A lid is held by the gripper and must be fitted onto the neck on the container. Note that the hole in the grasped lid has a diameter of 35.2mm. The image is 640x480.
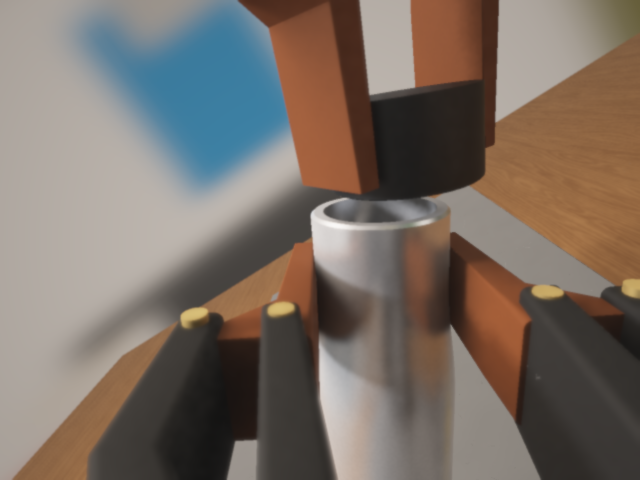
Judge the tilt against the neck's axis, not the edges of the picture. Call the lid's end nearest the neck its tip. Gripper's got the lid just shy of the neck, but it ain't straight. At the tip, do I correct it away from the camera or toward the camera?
Toward
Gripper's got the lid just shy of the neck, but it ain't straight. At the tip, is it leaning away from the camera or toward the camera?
Away
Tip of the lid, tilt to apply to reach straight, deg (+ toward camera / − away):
4°
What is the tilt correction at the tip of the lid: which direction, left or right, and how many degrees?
Left, 4°
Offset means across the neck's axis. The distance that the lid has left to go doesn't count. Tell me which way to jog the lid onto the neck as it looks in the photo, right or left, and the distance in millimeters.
Left, 6.6 millimeters
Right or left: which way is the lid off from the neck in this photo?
It's off to the right.
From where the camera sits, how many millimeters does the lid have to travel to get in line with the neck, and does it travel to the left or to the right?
6.6 mm, to the left
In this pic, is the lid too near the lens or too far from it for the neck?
Too far
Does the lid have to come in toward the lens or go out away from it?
in
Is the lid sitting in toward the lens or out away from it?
out
